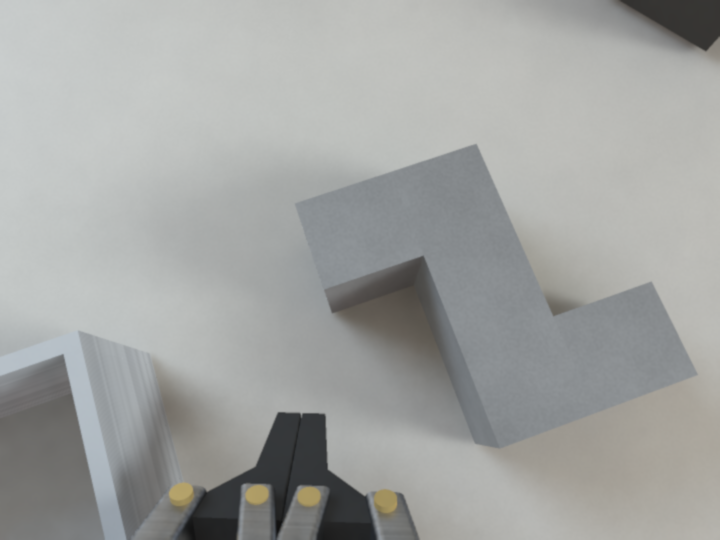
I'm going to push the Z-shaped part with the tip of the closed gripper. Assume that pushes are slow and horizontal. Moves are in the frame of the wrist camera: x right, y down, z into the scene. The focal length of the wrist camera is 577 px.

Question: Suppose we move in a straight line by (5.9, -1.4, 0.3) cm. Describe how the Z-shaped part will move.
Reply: It slides, and turns counterclockwise by about 30° (seen from above).

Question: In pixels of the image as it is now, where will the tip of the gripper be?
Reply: (535, 370)

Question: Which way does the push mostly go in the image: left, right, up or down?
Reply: right
